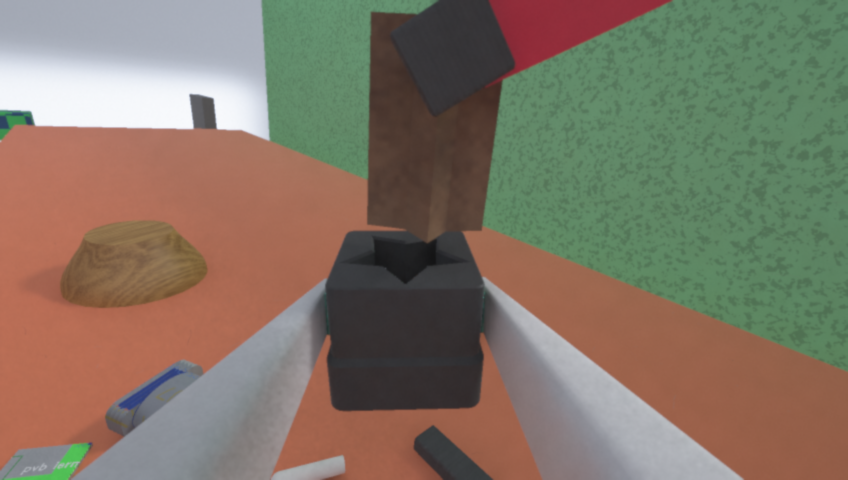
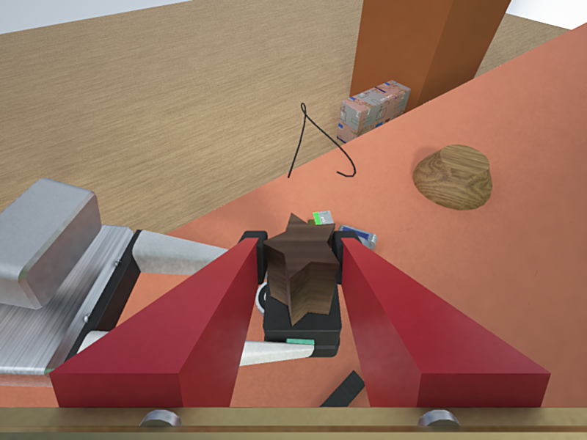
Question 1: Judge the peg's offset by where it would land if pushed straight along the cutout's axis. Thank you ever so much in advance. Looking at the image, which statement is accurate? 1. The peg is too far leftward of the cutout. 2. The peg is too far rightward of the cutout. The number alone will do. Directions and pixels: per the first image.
2

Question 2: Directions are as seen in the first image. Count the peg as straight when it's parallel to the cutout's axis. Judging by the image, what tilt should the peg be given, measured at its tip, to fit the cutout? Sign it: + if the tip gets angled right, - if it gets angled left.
3.4°

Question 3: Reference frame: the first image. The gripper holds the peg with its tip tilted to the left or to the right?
The tip is tilted to the left.
